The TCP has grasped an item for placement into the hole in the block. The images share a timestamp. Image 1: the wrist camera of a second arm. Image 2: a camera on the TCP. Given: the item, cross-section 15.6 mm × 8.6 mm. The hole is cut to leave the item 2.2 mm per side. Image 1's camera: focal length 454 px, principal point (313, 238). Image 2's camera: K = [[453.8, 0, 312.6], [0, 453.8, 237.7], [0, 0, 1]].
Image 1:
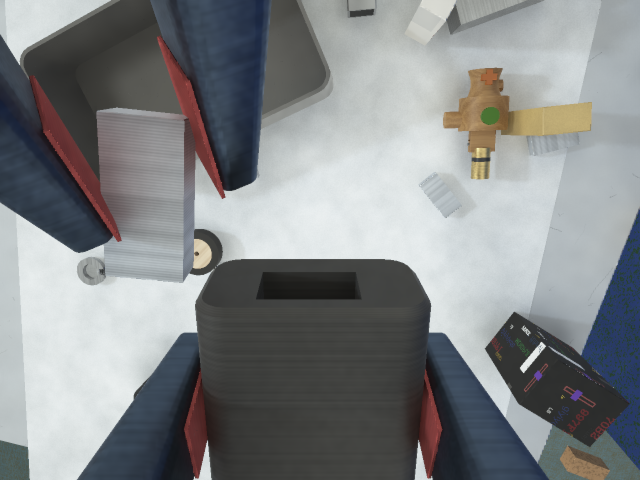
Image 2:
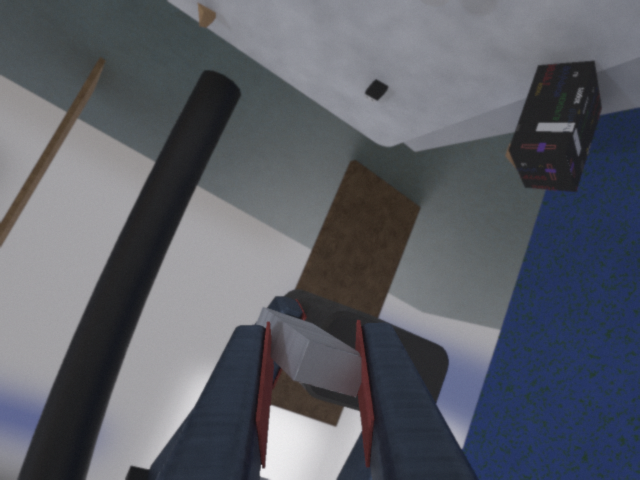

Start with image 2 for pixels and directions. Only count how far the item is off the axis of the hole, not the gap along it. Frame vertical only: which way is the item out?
Toward the top

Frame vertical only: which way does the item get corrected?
Toward the bottom

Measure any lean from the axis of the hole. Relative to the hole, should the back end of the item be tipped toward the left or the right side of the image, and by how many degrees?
Toward the left side, 5 degrees

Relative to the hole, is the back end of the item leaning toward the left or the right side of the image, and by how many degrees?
Toward the right side, 5 degrees

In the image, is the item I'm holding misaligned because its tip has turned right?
No

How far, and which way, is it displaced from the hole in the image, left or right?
29.3 mm left

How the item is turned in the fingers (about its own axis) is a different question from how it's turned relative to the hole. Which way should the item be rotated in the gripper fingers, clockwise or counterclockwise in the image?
Counterclockwise

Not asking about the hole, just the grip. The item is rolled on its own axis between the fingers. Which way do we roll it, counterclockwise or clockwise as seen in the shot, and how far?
Counterclockwise, 24°

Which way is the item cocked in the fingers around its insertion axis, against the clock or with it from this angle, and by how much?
With the clock, 24°

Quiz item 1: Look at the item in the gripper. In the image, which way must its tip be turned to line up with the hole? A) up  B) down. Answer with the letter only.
B

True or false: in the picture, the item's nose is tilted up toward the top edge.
True
